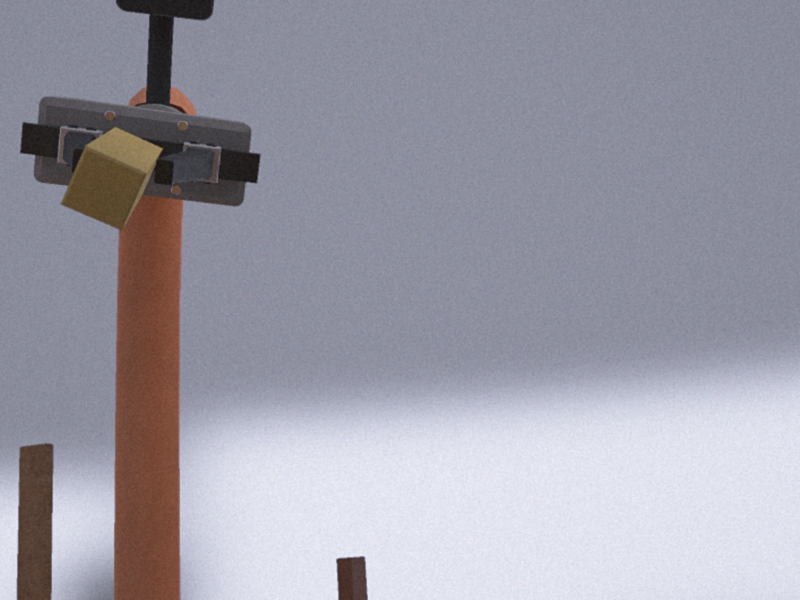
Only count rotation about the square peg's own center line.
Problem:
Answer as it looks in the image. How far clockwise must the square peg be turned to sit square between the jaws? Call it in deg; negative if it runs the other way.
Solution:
-17.6

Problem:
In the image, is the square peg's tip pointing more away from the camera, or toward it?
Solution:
toward

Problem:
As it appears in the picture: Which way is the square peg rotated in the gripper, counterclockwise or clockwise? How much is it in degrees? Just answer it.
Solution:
17.6° clockwise
